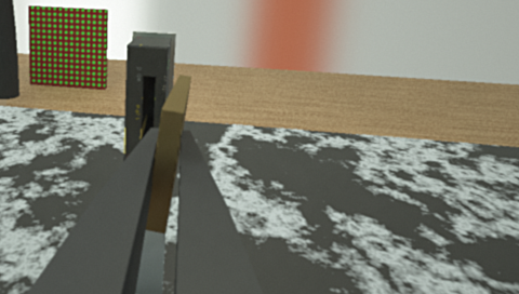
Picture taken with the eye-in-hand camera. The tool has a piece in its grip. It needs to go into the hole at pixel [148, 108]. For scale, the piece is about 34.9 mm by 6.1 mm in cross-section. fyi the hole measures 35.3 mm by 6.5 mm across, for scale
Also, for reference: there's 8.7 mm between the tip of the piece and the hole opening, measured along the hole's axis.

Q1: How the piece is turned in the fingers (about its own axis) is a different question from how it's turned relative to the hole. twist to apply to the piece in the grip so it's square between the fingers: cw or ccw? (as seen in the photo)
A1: ccw
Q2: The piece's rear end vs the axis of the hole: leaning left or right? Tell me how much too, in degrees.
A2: 3.2° left
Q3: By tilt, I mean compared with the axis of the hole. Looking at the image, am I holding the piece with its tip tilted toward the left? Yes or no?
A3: No
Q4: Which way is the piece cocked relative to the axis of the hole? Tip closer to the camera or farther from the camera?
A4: farther
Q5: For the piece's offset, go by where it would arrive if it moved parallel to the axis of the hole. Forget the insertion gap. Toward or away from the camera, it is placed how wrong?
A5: Too much toward the camera
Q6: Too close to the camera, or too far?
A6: Too close.
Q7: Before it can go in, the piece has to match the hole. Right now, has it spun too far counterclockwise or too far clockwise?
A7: clockwise
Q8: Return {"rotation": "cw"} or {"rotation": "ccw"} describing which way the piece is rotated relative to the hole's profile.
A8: {"rotation": "cw"}
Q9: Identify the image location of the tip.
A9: (180, 109)
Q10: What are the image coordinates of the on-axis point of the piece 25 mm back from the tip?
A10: (177, 119)
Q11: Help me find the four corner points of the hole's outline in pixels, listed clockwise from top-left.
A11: (143, 76), (155, 77), (152, 139), (141, 138)
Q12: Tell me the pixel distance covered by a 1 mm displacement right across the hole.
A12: 1.9
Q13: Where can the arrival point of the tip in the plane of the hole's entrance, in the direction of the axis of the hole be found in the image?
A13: (180, 104)
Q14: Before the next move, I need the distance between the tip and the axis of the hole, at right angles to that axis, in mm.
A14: 17.8
